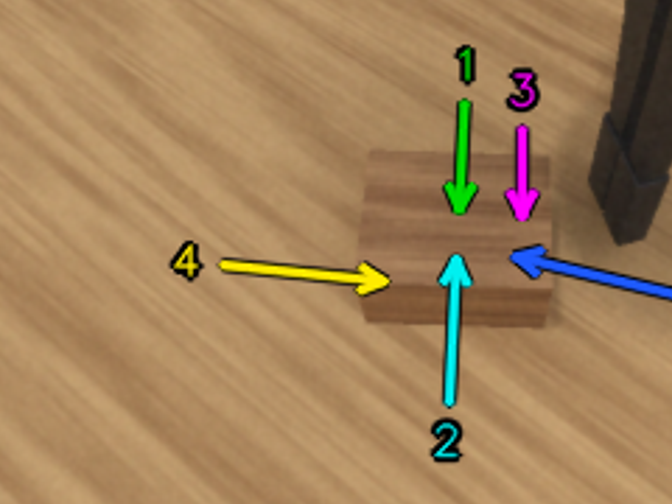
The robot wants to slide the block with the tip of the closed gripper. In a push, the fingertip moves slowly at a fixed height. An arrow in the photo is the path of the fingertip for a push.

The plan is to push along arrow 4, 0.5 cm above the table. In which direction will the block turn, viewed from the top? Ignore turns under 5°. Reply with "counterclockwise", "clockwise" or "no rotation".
counterclockwise
